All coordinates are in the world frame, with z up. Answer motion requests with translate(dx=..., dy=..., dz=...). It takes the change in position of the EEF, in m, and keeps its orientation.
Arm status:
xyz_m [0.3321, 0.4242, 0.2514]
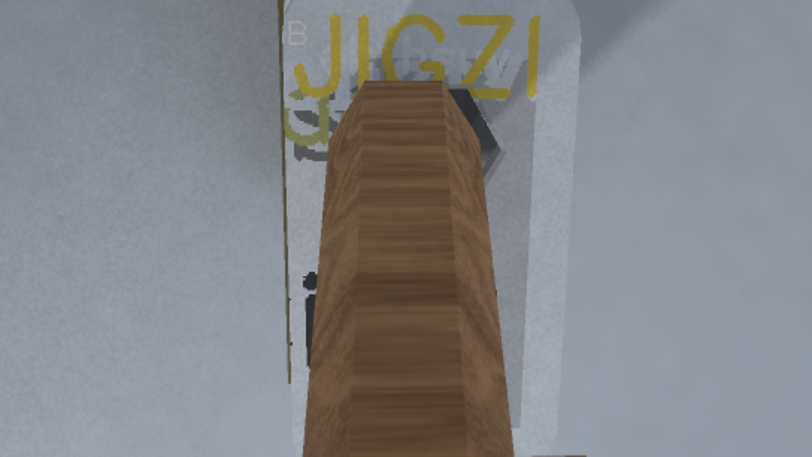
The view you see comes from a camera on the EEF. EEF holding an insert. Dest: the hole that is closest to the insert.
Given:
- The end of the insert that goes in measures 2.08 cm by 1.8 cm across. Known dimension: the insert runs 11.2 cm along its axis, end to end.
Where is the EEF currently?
[0.3321, 0.4242, 0.2514]
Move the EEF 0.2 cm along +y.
translate(dx=0.0000, dy=0.0020, dz=0.0000)
